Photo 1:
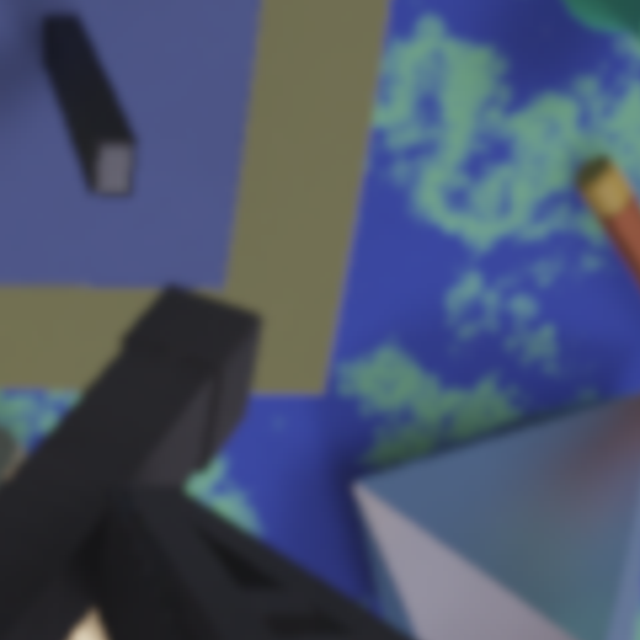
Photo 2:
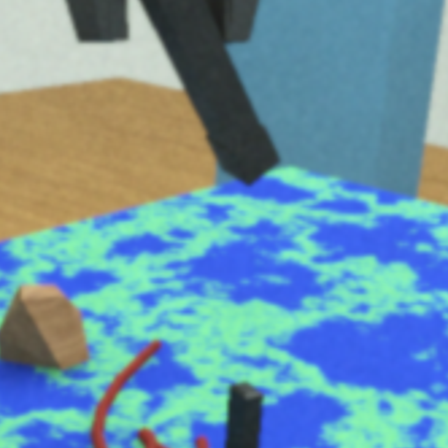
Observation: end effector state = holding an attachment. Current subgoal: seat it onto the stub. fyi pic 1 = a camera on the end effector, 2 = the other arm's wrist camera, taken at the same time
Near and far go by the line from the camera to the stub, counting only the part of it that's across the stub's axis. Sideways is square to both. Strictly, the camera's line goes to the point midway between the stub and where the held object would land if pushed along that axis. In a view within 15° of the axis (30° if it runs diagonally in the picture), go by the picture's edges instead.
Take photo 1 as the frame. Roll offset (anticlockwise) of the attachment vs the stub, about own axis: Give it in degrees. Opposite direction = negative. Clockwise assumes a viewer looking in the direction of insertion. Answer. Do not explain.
0
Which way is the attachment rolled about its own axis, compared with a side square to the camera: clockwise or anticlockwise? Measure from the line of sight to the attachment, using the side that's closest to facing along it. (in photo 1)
Anticlockwise
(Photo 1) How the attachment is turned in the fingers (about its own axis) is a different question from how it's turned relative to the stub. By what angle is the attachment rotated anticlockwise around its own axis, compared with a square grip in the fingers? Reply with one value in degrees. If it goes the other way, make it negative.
3
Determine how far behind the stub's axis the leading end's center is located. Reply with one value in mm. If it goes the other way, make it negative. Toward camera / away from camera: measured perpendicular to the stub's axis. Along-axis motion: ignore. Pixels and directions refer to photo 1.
-4.5
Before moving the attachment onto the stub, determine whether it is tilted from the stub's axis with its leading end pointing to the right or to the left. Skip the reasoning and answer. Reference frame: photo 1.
Right
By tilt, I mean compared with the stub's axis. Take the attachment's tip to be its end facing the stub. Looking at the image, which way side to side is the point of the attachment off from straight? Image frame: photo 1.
Right
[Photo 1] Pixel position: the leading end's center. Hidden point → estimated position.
[208, 350]
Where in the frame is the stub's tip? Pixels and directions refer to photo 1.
[114, 170]
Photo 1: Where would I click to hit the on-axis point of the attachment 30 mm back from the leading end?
[59, 536]
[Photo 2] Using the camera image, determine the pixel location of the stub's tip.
[246, 387]
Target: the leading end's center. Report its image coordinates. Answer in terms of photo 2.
[251, 165]
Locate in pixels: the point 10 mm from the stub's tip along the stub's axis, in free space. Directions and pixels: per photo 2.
[249, 350]
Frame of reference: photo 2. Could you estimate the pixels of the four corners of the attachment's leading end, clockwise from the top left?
[220, 169], [252, 143], [282, 161], [249, 188]
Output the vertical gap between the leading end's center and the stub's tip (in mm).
53.9 mm
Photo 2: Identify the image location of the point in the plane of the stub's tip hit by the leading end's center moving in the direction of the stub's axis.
[236, 379]
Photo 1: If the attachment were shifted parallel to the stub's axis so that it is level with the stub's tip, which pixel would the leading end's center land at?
[118, 133]
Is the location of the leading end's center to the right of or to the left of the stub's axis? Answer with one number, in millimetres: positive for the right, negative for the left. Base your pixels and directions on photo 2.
-2.7
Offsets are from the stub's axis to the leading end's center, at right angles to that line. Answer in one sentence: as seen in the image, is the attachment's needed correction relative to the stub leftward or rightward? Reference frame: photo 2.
Its needed correction is rightward.
